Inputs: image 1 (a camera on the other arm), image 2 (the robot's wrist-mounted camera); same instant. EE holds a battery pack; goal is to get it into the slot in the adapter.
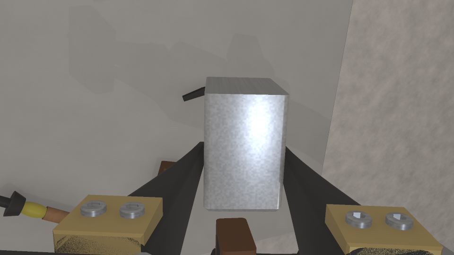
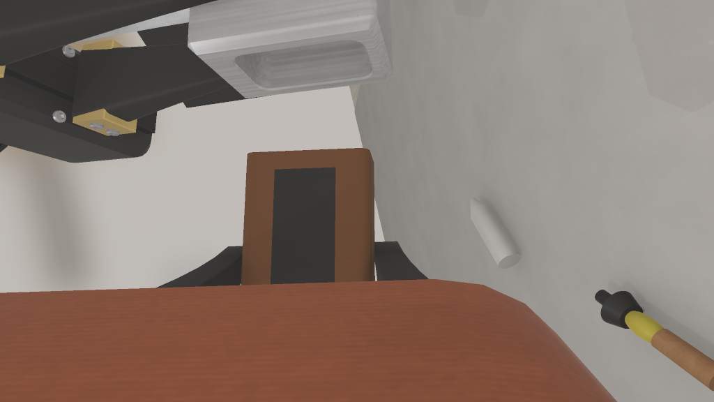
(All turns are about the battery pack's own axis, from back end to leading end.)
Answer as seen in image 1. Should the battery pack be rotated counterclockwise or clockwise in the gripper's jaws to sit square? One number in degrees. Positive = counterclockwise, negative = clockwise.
8

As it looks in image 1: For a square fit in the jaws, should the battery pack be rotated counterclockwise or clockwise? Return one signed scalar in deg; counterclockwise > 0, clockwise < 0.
8

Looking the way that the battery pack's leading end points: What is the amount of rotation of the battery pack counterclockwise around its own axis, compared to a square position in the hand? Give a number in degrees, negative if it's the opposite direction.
8
